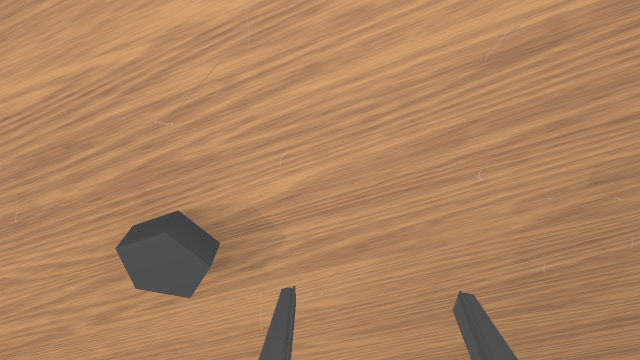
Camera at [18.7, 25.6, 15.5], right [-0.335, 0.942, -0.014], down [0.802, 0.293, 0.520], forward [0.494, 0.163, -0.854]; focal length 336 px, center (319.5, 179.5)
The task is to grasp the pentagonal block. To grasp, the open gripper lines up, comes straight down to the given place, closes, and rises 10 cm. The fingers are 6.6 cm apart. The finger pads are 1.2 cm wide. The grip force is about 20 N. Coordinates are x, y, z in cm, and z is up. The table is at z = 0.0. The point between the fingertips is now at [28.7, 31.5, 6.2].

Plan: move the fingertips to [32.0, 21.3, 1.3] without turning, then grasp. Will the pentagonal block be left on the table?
Yes
